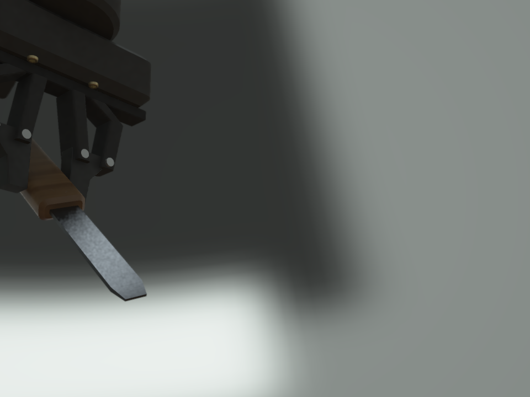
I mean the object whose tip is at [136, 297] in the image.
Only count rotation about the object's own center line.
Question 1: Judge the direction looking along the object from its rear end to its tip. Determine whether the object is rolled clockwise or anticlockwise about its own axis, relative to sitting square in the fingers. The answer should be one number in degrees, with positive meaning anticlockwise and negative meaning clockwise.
-23.9
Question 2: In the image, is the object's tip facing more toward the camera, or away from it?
Toward
